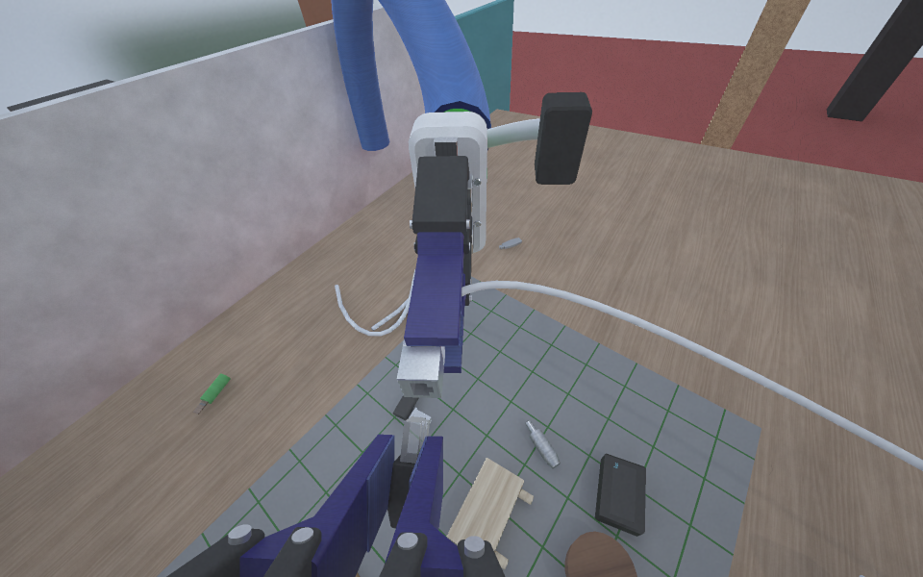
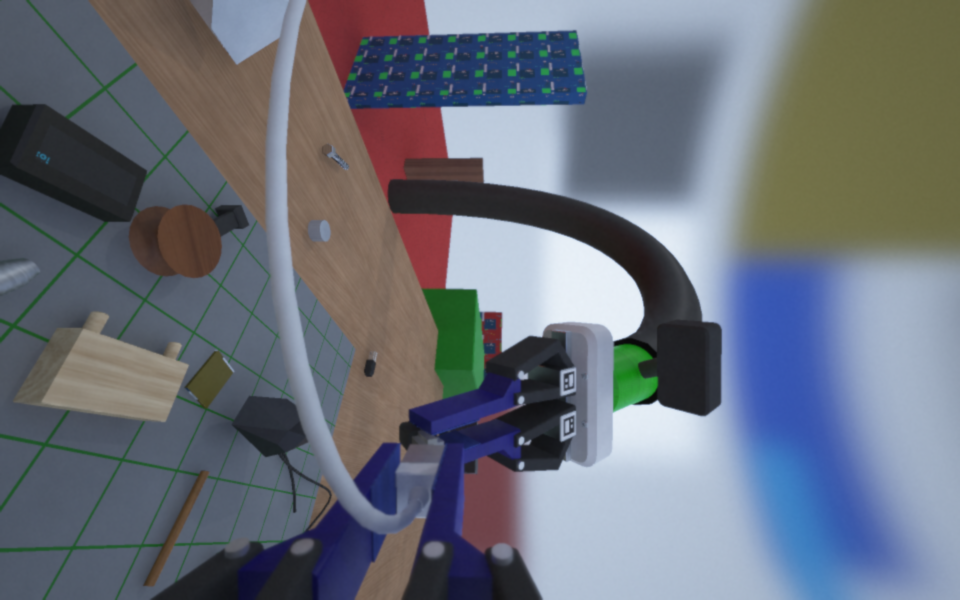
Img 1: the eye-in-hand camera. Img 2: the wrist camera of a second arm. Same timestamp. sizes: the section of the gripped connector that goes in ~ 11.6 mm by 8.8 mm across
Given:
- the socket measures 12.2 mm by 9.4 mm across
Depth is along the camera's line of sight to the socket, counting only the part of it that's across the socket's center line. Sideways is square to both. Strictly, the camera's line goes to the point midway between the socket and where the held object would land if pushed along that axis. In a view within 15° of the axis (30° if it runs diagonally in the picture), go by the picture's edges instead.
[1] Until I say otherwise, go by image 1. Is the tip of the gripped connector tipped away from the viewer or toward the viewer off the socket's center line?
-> toward
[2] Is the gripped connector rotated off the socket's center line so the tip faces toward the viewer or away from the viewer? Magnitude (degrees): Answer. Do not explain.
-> toward, 30 degrees
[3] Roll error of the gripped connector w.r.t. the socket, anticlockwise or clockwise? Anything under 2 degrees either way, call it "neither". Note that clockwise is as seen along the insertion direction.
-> neither
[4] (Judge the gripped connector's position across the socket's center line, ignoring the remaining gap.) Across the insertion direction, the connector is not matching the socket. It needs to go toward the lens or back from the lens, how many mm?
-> Toward the lens, 1.4 mm.
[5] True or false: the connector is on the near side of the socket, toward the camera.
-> False
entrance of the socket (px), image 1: (419, 389)
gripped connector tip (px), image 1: (415, 419)
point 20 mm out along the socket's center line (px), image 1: (413, 437)
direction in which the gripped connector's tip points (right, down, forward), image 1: [0.09, -0.98, 0.19]
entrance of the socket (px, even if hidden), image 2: (430, 463)
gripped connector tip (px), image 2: (432, 451)
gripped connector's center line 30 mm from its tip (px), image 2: (414, 432)
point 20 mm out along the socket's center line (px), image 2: (438, 443)
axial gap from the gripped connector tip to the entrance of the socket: 1.23 cm
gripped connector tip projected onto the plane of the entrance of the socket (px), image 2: (427, 464)
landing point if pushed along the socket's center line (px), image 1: (419, 390)
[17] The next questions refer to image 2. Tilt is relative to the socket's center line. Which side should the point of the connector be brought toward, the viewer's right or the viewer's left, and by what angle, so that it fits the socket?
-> The viewer's left, 26°
